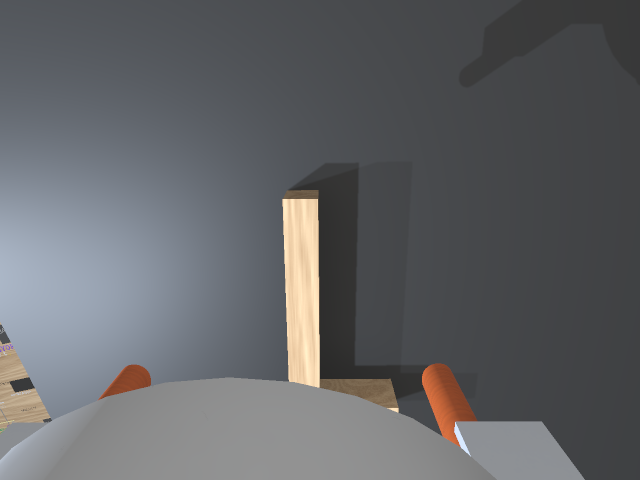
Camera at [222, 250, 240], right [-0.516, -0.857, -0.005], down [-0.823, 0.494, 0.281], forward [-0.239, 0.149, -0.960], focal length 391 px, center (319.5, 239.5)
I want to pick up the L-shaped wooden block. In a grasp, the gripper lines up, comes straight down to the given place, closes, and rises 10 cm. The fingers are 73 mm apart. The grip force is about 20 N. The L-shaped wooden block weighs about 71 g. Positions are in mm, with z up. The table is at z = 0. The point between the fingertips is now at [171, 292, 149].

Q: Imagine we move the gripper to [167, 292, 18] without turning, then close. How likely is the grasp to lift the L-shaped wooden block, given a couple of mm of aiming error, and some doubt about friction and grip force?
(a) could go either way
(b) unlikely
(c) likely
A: c

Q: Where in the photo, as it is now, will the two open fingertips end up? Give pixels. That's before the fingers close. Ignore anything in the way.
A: [246, 245] and [369, 244]
